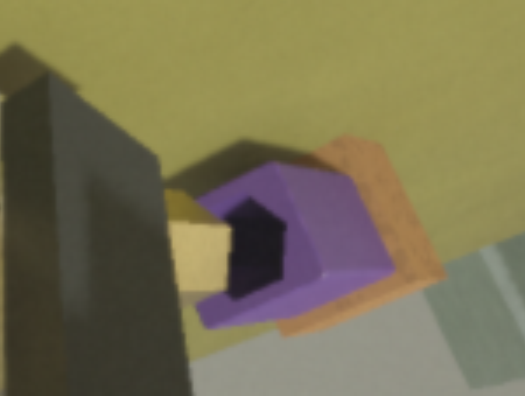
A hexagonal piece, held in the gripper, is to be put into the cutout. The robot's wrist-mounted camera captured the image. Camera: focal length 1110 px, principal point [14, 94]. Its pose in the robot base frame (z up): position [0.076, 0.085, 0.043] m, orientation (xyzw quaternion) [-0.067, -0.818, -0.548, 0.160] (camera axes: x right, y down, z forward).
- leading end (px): [179, 252]
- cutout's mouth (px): [238, 245]
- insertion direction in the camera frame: [0.56, 0.11, 0.82]
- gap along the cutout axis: 21.8 mm
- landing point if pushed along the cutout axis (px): [240, 251]

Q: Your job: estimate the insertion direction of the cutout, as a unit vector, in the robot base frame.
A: [-0.65, 0.76, 0.00]

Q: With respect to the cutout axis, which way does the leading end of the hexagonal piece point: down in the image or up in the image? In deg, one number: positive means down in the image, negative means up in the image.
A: 1

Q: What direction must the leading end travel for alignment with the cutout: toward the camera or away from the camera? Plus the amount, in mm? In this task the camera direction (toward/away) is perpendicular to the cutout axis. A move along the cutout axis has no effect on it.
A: away, 0.3 mm

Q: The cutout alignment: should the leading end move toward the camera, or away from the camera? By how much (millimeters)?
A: away, 0.3 mm

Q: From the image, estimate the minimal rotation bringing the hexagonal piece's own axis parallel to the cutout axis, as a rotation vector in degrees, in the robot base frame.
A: [0, 0, 3]

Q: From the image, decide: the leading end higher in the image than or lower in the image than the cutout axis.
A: lower

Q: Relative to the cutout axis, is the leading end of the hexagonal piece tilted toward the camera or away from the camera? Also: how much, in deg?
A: away, 3 deg
